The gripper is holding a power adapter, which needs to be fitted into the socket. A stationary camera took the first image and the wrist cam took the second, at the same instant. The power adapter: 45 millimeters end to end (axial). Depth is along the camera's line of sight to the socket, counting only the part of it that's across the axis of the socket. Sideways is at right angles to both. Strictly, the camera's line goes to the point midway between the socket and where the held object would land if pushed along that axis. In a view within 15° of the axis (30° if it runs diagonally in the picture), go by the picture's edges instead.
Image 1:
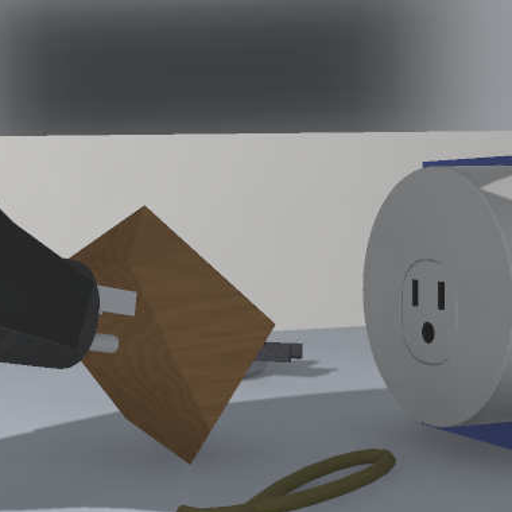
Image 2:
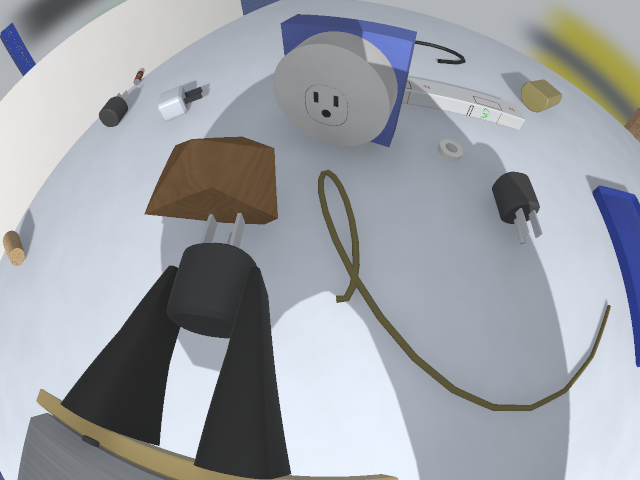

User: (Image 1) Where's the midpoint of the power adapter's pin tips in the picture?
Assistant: [116, 322]
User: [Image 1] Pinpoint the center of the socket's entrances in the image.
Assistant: [428, 312]
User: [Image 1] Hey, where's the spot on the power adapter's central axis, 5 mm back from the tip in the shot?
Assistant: [102, 320]
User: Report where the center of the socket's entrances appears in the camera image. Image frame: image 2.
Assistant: [326, 106]
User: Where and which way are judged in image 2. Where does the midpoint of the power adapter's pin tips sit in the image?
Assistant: [231, 225]
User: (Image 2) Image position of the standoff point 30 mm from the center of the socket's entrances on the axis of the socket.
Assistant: [304, 135]
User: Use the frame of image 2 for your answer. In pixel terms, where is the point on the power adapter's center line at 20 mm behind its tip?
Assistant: [220, 266]
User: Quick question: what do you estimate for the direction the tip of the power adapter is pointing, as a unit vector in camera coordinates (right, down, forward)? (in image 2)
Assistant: [0.01, -0.80, 0.60]
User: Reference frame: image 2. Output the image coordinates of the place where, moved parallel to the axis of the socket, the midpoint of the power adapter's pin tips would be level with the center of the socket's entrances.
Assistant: [316, 102]
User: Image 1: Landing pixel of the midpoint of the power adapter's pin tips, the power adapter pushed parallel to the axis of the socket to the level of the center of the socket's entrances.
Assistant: [415, 305]
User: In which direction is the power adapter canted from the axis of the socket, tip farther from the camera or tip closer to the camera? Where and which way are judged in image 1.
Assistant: Farther
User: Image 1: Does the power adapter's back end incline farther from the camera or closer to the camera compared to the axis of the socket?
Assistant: Closer
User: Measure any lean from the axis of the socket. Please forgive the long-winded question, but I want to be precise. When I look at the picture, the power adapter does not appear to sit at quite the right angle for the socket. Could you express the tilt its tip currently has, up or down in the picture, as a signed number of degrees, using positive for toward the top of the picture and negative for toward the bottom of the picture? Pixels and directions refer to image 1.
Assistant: -9°
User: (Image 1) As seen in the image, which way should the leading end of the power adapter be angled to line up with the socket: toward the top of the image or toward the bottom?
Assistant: top
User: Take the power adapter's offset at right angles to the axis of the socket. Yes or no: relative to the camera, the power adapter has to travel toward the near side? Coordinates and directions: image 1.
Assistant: Yes
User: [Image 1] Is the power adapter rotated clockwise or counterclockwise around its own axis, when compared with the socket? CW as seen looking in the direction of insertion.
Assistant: Counterclockwise
